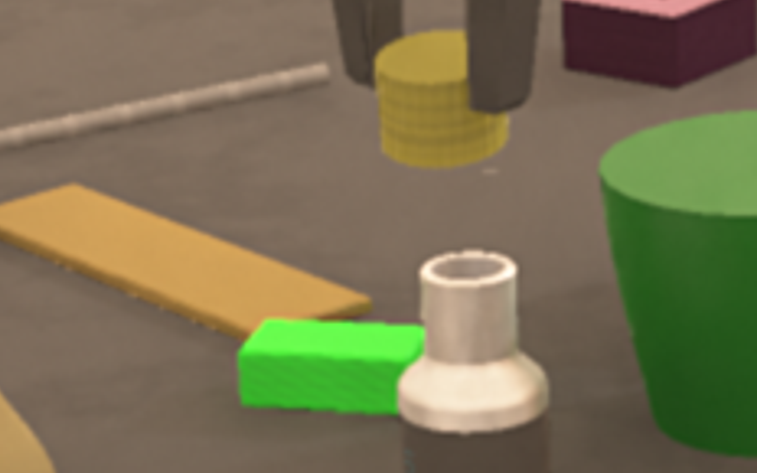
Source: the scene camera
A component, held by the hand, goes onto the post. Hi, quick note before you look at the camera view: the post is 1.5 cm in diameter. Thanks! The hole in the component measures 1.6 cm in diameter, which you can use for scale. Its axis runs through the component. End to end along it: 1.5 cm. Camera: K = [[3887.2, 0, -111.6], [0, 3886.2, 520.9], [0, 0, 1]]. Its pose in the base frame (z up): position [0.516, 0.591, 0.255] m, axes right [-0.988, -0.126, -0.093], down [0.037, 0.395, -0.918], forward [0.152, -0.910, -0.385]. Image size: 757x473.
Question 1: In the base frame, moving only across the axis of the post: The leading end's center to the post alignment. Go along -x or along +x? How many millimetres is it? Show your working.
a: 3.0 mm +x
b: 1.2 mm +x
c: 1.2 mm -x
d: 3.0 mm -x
Move right ≈ 2.9 mm, along [-1.00, -0.01, 0.00]
Move to the far side ≈ -5.6 mm, along [0.01, -1.00, 0.00]
x: 2.9 × -1.0 + -5.6 × 0.01 = -3.0 mm
Answer: d

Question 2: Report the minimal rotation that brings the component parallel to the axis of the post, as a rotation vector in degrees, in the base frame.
[8, -1, 0]

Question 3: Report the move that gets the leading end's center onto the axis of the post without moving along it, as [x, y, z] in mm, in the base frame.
[-3.0, 5.6, 0.0]

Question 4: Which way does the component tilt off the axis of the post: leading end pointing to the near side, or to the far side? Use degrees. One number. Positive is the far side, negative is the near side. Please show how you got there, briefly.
If it were straight, the component would be seen about 72° from end-on
It's seen about 64° from end-on
Its rear end leans 72 - 64 = 8° to the near side, so its leading end points to the far side
Answer: 8

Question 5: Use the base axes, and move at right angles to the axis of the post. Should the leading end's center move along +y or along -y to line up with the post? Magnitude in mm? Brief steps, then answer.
Move right ≈ 2.9 mm, along [-1.00, -0.01, 0.00]
Move to the far side ≈ -5.6 mm, along [0.01, -1.00, 0.00]
y: 2.9 × -0.01 + -5.6 × -1.0 = 5.6 mm
Answer: 5.6 mm +y

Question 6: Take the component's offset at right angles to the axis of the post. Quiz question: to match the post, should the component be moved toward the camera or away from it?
Toward it

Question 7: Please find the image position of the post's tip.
(467, 268)

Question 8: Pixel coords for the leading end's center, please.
(444, 140)

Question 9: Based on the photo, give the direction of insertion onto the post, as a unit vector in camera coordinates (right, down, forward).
[0.09, 0.92, 0.39]

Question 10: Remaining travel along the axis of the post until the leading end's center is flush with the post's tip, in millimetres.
20.0 mm

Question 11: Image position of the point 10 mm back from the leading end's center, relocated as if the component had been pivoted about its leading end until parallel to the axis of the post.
(442, 80)

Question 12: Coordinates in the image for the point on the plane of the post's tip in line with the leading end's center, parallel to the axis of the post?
(449, 257)

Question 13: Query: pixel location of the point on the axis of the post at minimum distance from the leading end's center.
(463, 150)
